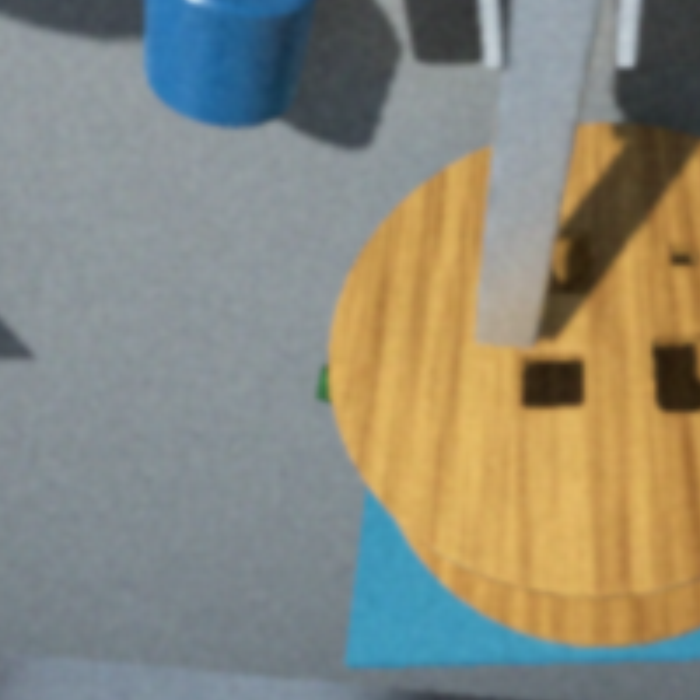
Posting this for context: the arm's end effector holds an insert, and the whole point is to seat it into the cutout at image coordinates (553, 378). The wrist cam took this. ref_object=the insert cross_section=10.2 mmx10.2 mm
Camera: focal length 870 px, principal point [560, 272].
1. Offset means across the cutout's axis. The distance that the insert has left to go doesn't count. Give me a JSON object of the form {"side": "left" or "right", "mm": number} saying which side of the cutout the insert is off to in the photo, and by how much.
{"side": "left", "mm": 5.7}

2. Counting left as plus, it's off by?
5.7 mm

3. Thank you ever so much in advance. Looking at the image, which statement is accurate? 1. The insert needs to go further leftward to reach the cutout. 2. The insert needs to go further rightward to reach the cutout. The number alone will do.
2

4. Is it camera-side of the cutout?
No.

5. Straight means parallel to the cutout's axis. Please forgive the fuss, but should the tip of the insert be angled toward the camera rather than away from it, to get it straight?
No

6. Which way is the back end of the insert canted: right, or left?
It's canted right.
